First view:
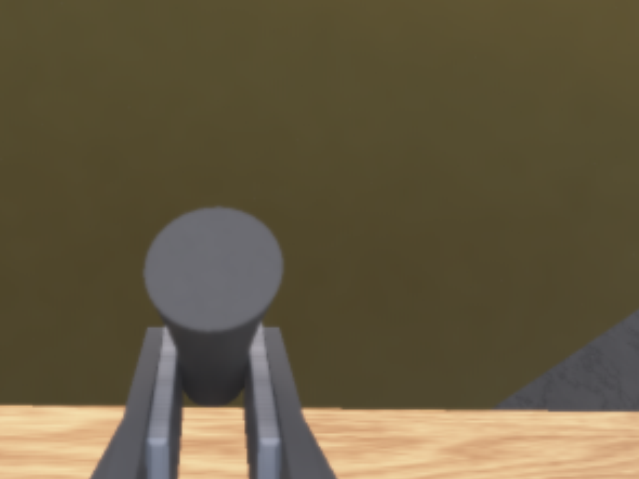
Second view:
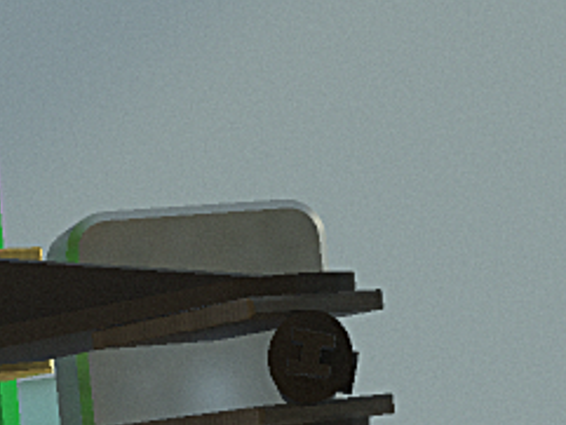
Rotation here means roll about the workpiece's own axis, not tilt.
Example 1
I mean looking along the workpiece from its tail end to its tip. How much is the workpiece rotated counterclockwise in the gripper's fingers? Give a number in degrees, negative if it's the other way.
16
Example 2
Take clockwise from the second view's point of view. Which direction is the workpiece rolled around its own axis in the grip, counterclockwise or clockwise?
clockwise
